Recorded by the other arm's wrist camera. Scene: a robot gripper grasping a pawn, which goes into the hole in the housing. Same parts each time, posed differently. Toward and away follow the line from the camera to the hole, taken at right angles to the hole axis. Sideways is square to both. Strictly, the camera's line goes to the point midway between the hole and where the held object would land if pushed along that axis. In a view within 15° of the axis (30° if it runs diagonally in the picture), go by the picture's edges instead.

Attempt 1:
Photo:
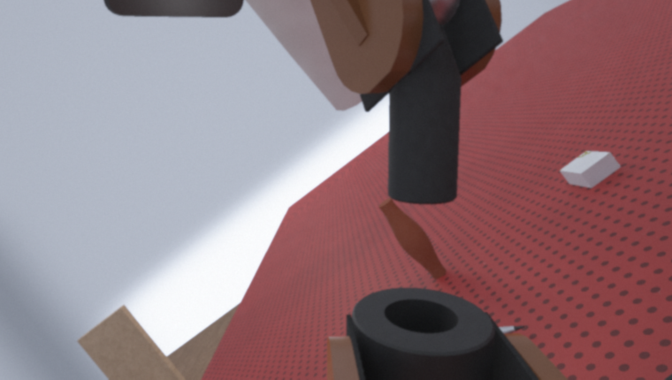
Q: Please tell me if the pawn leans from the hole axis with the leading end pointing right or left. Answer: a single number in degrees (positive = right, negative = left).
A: -0.1

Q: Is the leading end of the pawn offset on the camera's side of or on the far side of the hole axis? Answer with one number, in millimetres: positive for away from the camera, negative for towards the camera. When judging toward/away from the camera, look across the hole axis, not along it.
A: 0.5

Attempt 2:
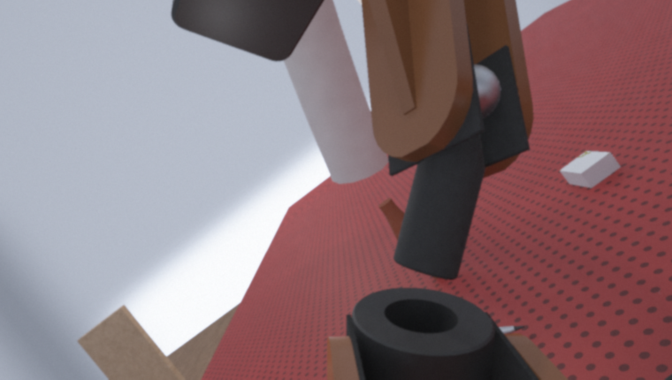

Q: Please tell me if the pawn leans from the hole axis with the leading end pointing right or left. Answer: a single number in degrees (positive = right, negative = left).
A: -12.5

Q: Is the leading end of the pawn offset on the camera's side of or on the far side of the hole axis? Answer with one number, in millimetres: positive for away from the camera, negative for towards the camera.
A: 1.9

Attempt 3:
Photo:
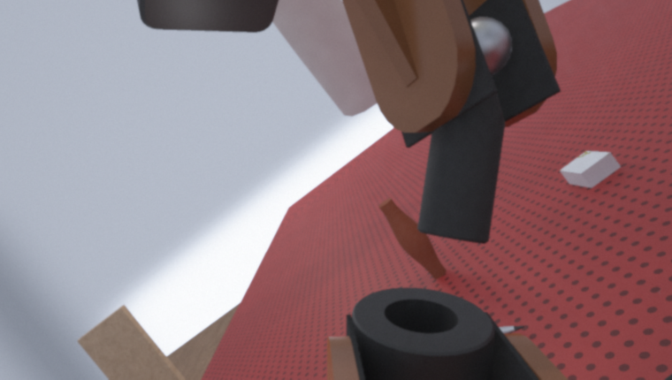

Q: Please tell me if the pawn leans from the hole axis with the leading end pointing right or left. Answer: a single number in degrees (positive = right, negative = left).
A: -6.4

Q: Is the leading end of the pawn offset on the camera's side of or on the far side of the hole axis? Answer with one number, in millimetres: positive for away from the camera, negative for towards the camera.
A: -0.6

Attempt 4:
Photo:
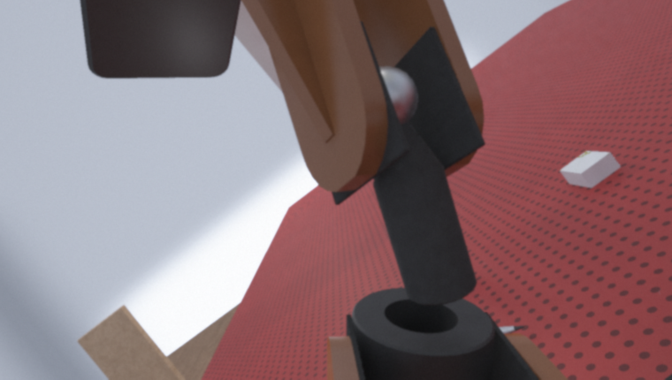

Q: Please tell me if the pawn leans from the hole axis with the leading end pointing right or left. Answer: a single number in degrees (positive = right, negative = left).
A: 16.8

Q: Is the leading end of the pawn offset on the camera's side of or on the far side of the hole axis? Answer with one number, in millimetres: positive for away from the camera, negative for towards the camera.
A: -3.9

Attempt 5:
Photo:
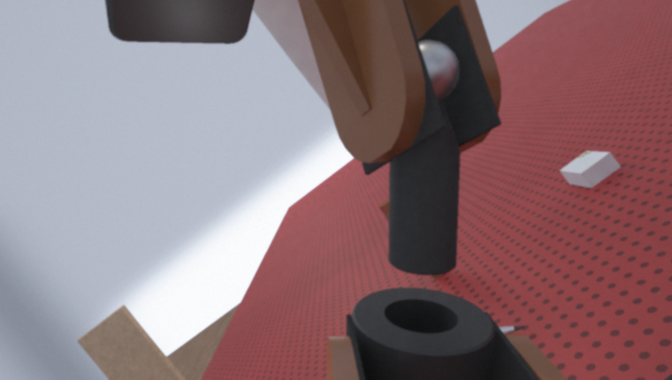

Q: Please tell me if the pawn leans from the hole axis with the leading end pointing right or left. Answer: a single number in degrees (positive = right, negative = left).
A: 0.0

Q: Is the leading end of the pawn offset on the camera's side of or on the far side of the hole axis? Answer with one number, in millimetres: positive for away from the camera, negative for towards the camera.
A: 0.0

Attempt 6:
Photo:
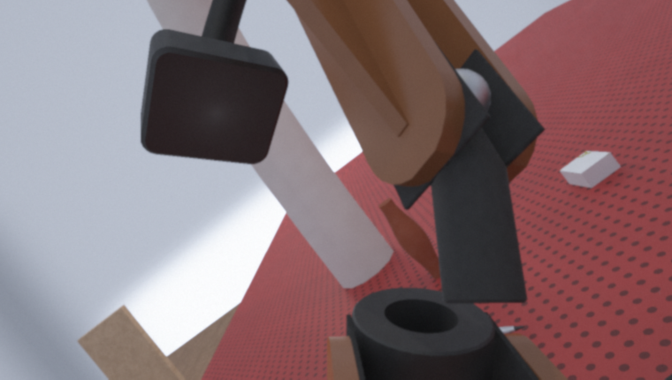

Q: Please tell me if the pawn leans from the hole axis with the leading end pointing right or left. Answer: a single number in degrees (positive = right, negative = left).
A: 8.0

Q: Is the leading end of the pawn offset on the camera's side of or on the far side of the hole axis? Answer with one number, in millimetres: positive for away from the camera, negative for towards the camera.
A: -10.9

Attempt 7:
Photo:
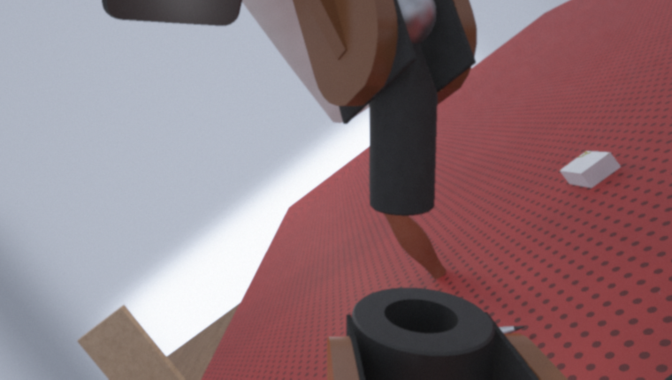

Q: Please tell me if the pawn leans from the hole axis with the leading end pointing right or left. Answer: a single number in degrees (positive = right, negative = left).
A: 0.1

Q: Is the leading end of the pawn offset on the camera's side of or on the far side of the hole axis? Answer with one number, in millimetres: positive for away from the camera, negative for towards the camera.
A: 3.3

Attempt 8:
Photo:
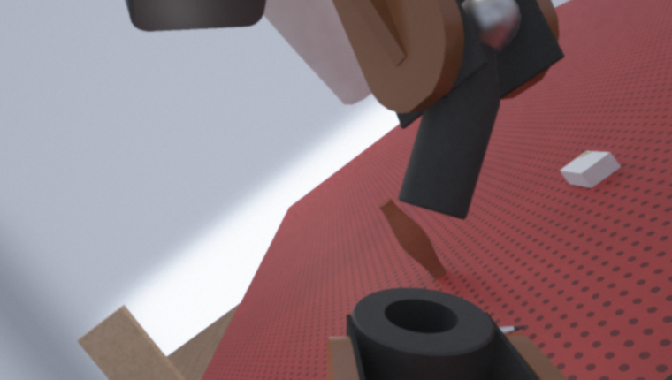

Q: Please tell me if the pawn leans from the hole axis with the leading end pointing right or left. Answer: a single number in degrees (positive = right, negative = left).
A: -14.4

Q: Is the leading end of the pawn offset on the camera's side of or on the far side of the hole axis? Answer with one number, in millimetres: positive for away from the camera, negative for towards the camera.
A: -1.5
